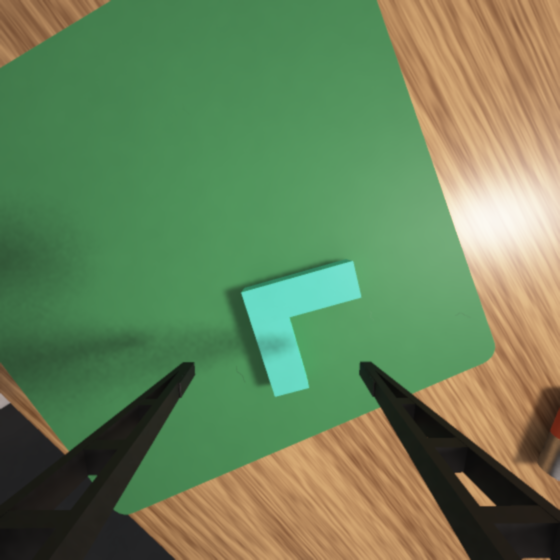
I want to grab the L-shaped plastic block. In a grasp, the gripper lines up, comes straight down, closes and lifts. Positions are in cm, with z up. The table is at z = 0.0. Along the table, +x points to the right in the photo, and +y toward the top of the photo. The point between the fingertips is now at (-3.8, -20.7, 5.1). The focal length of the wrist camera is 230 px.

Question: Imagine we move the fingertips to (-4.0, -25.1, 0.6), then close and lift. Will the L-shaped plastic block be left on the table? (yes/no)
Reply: yes
